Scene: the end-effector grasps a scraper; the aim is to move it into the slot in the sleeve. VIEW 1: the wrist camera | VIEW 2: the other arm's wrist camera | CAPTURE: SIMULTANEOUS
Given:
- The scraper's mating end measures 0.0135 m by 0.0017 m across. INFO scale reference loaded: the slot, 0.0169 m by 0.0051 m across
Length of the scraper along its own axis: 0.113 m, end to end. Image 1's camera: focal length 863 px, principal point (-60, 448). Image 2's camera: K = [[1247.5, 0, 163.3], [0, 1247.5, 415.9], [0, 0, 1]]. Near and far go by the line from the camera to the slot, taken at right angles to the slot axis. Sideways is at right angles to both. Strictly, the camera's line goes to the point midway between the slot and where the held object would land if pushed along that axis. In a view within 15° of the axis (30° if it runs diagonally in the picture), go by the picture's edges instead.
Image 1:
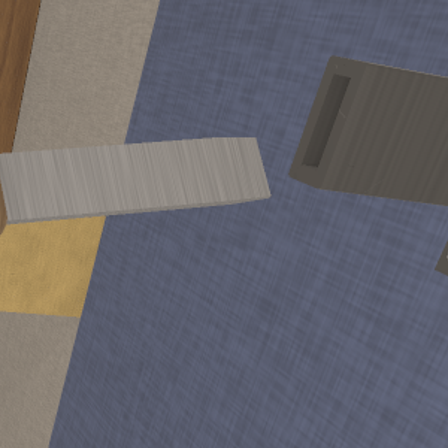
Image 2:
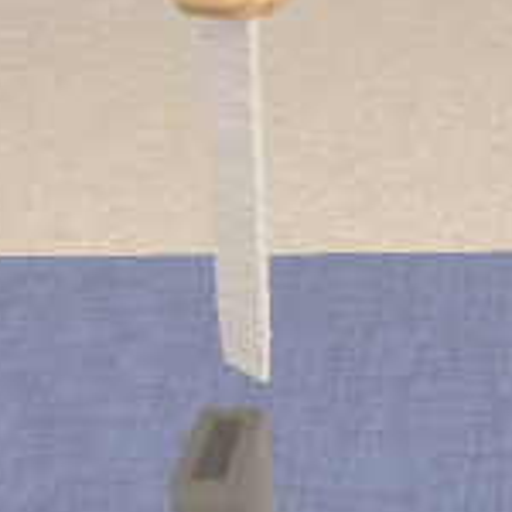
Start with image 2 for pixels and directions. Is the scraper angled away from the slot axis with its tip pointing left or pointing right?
Left
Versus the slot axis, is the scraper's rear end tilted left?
No
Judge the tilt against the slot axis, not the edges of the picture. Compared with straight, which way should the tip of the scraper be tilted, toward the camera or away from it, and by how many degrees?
Away from the camera, 10°
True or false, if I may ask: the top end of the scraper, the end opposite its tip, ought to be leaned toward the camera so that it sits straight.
True
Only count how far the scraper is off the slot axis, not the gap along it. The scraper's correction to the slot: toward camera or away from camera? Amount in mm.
Toward camera, 8.9 mm.
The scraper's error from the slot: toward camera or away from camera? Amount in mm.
Away from camera, 8.9 mm.
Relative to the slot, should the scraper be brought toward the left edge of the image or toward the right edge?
It should be brought toward the left edge.
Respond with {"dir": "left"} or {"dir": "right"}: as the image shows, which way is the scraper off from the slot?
{"dir": "right"}
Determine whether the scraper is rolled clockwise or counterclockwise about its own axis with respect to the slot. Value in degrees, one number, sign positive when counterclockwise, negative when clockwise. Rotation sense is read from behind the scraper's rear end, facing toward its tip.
43
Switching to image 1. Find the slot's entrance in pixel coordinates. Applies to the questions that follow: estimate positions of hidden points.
(325, 122)
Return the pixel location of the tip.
(262, 167)
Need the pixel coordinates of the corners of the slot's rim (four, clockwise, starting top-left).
(333, 73), (350, 77), (316, 170), (301, 164)
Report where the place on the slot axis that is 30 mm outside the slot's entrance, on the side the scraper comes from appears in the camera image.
(188, 100)
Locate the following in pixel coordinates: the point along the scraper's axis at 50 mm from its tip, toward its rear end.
(20, 187)
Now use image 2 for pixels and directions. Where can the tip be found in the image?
(245, 371)
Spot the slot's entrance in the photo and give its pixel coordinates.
(218, 447)
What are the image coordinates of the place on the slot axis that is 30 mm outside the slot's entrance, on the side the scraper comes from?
(197, 278)
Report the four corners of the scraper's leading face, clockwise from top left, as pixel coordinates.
(224, 360), (228, 359), (268, 382), (264, 383)
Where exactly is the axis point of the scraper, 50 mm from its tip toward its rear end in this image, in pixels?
(230, 48)
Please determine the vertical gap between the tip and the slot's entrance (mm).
8.1 mm
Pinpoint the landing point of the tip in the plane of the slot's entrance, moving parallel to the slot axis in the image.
(250, 413)
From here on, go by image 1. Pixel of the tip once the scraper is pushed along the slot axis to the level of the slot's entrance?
(296, 172)
